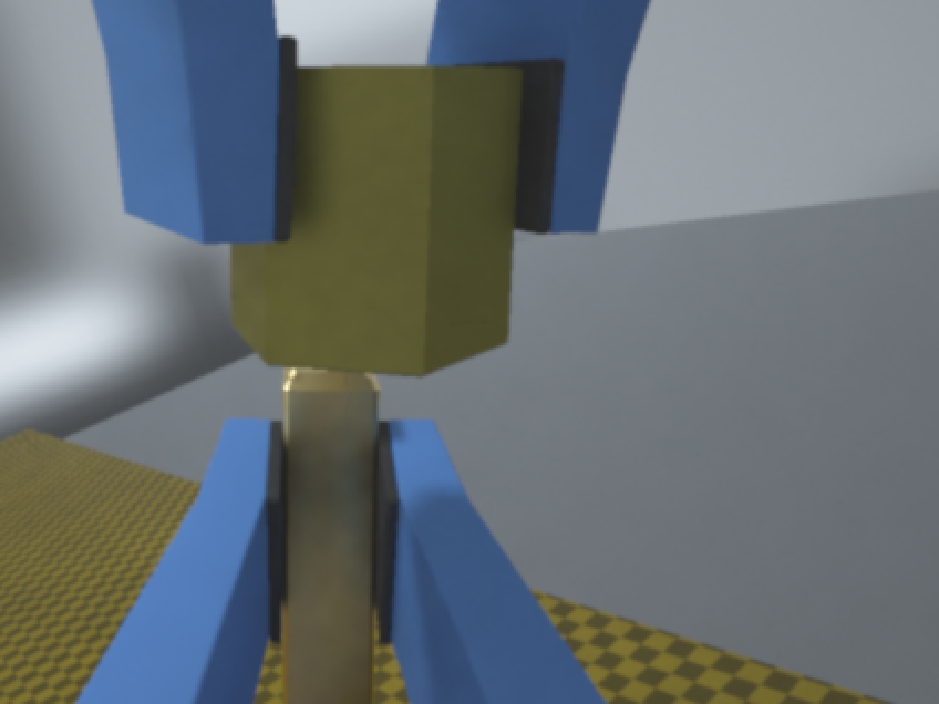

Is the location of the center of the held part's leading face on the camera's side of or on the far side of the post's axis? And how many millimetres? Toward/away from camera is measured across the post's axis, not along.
Camera's side, 27.7 mm
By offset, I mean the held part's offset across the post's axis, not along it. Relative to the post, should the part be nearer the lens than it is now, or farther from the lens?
Farther
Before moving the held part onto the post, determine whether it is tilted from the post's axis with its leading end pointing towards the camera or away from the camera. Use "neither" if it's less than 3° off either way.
neither
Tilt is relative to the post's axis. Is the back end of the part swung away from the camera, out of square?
No
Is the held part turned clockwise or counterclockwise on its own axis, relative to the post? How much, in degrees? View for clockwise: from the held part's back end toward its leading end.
Counterclockwise, 17°
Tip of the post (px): [329, 362]
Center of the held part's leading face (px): [364, 335]
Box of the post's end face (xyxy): [290, 352, 371, 373]
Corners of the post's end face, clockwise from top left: [292, 352], [365, 352], [371, 373], [290, 372]
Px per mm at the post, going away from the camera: 2.0
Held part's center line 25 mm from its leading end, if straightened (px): [368, 88]
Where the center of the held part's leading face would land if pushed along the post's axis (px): [363, 433]
